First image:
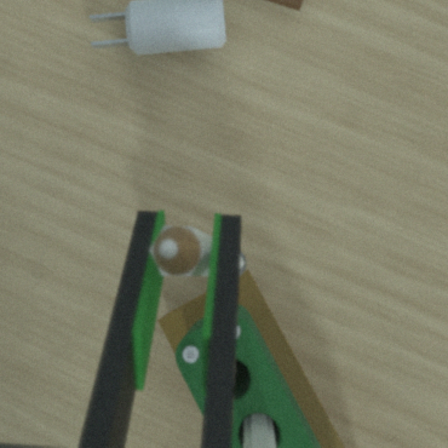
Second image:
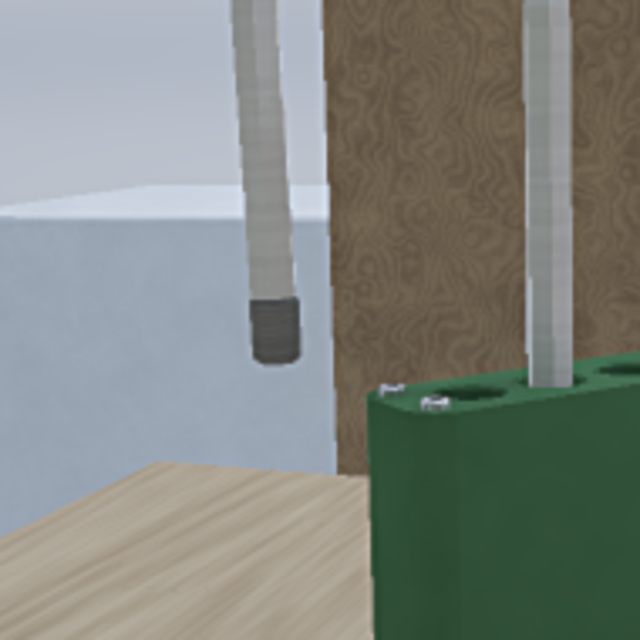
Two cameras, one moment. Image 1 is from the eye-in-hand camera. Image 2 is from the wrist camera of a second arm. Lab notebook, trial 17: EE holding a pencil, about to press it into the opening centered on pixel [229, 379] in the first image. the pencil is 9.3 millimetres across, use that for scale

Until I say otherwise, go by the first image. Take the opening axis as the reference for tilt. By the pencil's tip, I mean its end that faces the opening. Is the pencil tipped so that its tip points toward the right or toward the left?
Its tip points toward the right.

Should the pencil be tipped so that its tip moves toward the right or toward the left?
Its tip should move toward the left.

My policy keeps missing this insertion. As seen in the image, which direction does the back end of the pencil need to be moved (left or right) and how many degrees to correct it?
Right, 3.4 degrees

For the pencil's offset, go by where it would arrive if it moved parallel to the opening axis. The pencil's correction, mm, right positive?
-1.2 mm

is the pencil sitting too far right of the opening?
yes

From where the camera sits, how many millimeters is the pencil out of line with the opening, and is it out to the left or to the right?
1.2 mm, to the right

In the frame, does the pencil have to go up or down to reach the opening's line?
It has to go down in the frame.

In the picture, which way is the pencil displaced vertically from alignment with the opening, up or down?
Up
